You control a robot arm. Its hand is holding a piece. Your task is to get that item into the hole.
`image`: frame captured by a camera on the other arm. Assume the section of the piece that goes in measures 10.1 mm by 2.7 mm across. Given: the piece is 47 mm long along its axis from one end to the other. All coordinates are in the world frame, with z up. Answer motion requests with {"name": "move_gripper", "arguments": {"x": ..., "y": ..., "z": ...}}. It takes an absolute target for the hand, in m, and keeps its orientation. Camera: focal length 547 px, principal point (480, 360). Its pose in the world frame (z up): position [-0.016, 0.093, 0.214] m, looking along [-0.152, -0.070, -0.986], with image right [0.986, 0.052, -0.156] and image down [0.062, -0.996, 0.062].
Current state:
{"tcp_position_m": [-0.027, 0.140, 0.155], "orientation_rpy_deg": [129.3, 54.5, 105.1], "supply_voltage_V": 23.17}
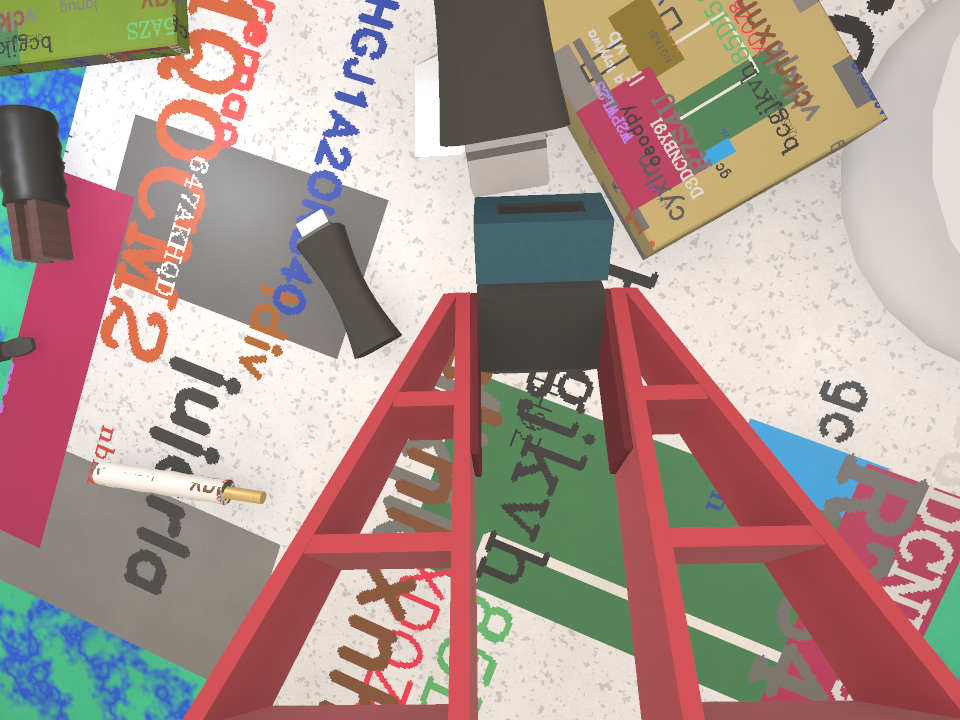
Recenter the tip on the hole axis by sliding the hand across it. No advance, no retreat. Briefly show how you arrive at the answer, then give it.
Now at [-0.027, 0.140, 0.155]
Move by [0.004, -0.002, 0.004]
x: -0.027 + 0.004 = -0.023
y: 0.140 - 0.002 = 0.138
z: 0.155 + 0.004 = 0.159
Final answer: {"name": "move_gripper", "arguments": {"x": -0.023, "y": 0.138, "z": 0.159}}
